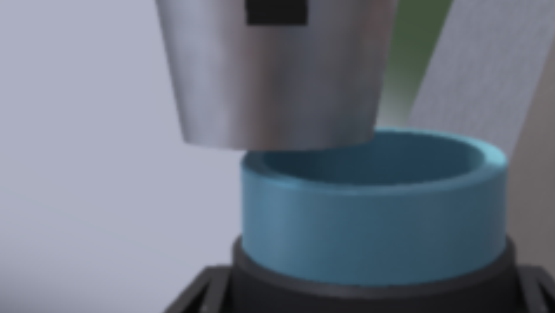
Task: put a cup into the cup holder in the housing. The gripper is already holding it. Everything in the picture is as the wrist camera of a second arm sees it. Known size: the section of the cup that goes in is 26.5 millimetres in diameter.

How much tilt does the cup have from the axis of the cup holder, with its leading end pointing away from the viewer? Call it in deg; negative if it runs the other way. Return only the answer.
-6
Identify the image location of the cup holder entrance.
[373, 155]
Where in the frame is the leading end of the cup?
[278, 137]
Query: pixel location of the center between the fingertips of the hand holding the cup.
[290, 22]
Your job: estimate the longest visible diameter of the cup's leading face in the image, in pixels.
189 px
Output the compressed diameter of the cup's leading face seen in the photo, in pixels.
25 px
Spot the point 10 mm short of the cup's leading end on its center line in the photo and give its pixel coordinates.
[278, 66]
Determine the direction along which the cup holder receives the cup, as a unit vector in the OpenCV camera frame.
[0.00, 0.98, 0.17]
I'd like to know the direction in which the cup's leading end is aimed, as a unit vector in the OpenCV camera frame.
[0.00, 1.00, 0.08]
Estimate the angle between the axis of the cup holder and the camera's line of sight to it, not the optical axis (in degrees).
76°
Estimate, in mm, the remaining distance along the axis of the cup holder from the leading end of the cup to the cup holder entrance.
2.2 mm
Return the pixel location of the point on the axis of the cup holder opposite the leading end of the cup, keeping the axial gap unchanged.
[373, 139]
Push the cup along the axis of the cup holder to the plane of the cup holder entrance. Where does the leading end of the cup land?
[279, 153]
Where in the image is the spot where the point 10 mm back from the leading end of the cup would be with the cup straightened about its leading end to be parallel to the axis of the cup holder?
[277, 66]
